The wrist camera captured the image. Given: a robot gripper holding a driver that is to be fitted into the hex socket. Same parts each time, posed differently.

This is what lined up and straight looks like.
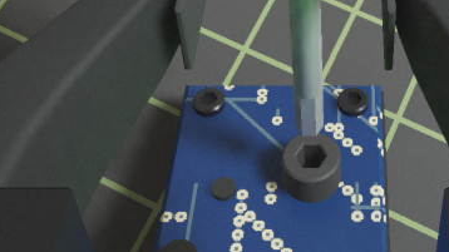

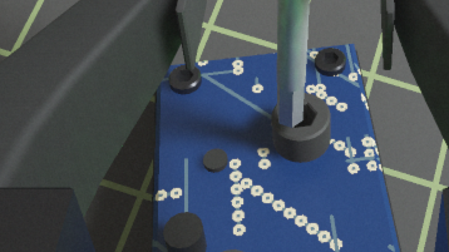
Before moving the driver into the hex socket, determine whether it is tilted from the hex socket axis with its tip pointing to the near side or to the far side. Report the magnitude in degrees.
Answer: 3° to the far side
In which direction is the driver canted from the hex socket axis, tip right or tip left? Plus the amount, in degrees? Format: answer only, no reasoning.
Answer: 3° left

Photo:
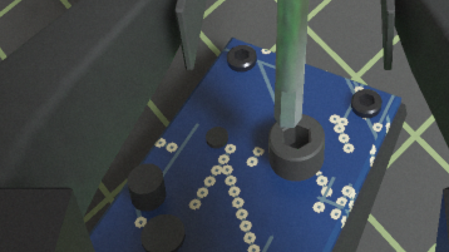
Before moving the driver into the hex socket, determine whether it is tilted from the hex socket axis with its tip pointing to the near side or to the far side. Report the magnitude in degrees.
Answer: 1° to the far side
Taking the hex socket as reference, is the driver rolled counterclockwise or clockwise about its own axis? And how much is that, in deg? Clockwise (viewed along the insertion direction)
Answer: 23° counterclockwise
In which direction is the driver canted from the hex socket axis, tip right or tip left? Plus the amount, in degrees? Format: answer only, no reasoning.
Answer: 2° left

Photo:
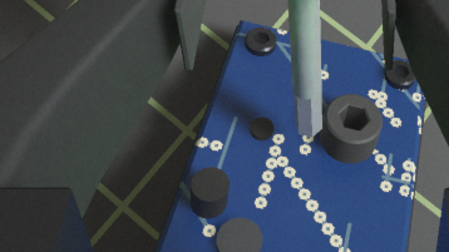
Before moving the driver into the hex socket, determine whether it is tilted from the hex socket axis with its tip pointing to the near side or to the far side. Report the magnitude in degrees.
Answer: 1° to the near side
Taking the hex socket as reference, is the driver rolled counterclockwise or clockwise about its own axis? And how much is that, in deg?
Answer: 4° clockwise
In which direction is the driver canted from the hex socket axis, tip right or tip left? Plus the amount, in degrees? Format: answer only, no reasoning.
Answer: 9° right

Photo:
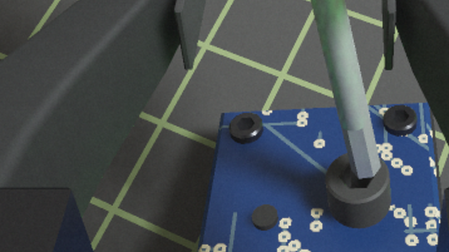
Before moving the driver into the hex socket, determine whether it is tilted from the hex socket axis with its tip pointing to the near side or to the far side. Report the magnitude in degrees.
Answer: 7° to the near side
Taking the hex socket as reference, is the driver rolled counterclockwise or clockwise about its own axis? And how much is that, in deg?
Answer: 0°
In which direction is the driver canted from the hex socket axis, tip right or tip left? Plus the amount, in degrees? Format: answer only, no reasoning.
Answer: 6° right

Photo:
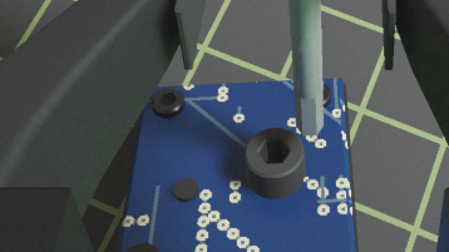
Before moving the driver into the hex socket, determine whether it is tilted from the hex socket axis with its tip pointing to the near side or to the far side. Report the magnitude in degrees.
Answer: 0°
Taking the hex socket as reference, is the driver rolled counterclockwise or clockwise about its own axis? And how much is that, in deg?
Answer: 2° clockwise
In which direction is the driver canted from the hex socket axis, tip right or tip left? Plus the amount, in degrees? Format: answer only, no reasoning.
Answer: 0°

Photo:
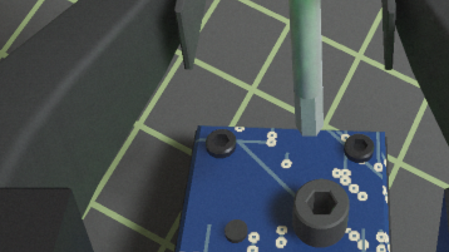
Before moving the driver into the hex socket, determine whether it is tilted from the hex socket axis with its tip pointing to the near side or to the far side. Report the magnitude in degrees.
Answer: 0°
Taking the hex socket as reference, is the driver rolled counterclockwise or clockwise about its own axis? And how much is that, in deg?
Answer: 0°
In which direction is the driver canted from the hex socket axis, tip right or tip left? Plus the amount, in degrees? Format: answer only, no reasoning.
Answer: 3° right

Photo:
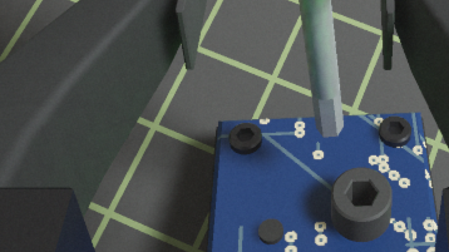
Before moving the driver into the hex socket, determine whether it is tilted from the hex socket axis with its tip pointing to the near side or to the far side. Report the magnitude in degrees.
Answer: 0°
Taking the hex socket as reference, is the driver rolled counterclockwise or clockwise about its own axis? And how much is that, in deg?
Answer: 0°
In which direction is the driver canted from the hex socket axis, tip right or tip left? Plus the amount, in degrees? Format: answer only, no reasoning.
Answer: 4° right
